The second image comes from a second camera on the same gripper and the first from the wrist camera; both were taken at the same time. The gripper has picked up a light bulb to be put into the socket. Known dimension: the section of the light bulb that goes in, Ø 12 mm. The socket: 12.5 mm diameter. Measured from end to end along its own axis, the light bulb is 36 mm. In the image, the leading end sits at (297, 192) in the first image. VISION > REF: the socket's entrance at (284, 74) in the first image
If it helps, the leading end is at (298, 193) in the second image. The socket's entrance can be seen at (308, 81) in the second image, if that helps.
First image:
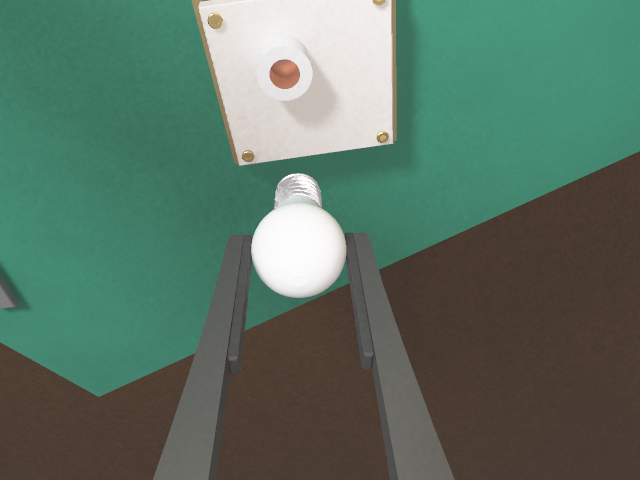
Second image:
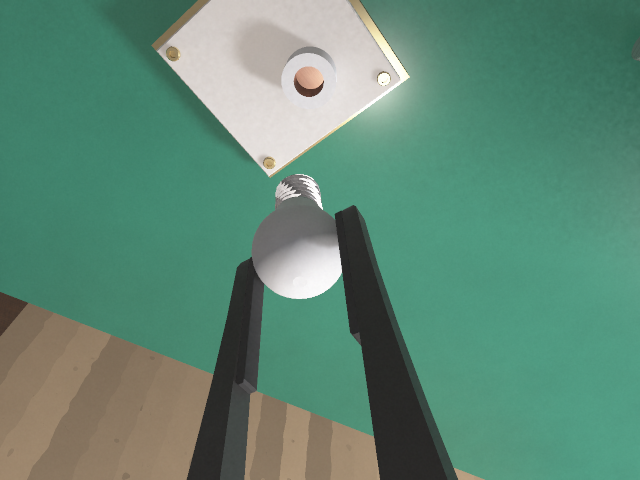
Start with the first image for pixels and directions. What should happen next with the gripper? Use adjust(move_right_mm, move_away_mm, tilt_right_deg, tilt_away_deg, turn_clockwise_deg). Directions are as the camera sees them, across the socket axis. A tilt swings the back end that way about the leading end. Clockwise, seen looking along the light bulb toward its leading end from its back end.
adjust(-0.7, 5.4, 2, 5, 0)
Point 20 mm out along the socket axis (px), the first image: (286, 95)
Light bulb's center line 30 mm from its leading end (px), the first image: (299, 264)
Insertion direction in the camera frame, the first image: [-0.09, -0.66, 0.75]
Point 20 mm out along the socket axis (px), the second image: (305, 96)
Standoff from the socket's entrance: 90 mm
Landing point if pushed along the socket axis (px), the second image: (314, 93)
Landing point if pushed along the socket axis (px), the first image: (285, 61)
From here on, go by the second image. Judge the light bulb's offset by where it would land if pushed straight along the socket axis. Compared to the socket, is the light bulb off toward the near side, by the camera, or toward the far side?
Toward the far side, 4 mm.
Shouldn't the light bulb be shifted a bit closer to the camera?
Yes
